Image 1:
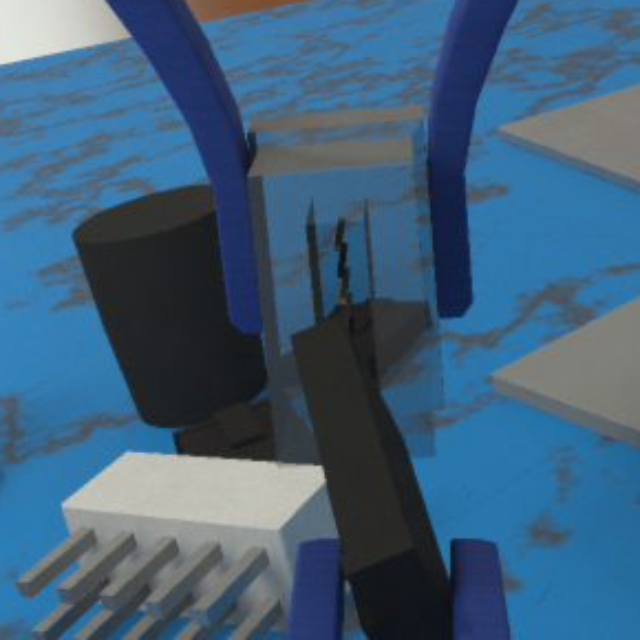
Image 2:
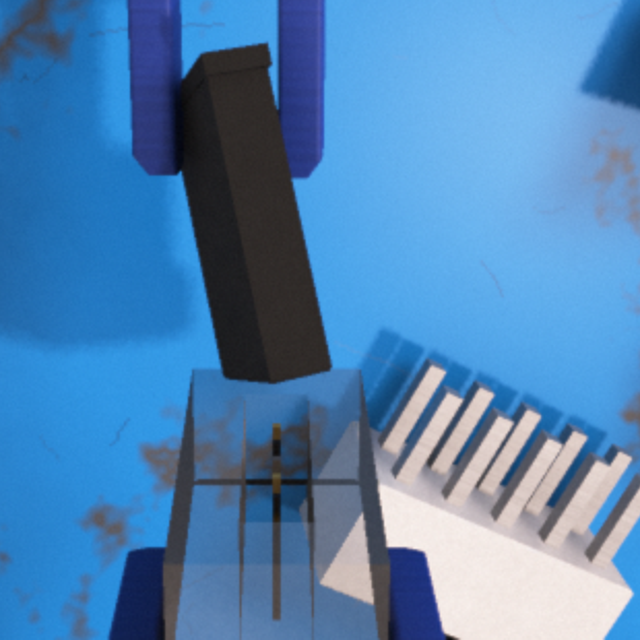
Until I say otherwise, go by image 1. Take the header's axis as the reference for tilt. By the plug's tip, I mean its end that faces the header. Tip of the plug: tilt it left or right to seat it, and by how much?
Right by 16°

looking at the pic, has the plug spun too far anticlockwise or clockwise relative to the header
anticlockwise

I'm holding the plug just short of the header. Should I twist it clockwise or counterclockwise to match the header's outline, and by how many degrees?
Clockwise, 16 degrees.

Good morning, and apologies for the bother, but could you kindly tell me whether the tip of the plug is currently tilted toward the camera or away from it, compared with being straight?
Toward

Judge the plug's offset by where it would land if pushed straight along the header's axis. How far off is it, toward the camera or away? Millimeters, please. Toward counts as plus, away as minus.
-5.5 mm

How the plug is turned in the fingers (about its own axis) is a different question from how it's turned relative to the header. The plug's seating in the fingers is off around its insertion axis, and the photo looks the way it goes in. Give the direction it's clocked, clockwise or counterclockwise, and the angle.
counterclockwise, 18°

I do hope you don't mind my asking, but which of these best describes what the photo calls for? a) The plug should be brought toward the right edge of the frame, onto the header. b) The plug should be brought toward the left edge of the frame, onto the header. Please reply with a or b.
b

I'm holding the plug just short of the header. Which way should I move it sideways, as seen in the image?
Left.

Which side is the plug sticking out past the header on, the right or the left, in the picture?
right
